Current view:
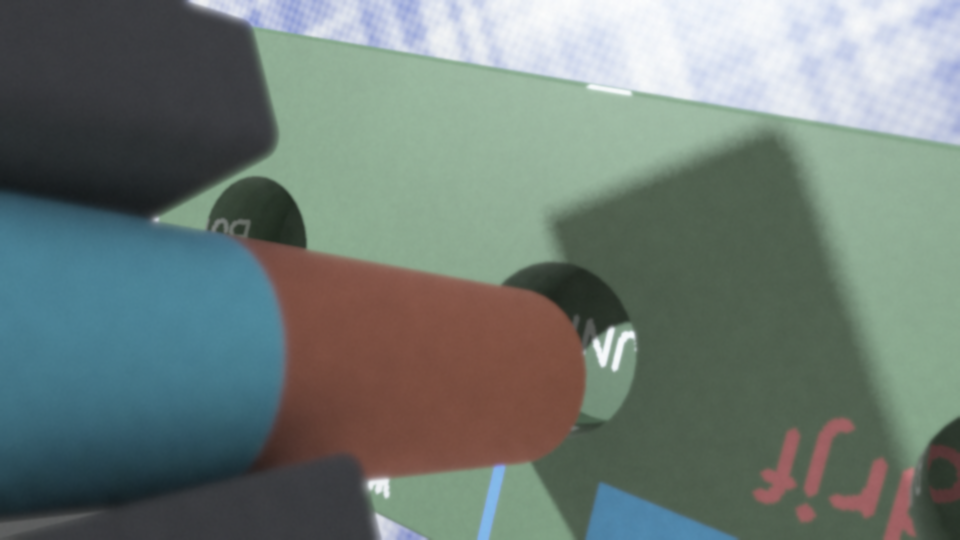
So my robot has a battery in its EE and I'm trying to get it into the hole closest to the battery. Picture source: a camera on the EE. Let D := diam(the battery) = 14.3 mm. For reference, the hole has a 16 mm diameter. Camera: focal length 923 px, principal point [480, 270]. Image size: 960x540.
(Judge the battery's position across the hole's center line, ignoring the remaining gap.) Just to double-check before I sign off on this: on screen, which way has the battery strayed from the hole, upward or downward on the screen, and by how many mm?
Downward, 1.6 mm
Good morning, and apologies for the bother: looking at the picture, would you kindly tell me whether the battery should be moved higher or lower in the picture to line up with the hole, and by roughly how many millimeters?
Higher, by 1.6 mm
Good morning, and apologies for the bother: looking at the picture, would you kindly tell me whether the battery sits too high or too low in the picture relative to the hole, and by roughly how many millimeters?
Too low, by 1.6 mm
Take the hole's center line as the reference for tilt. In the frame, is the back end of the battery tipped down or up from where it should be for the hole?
up
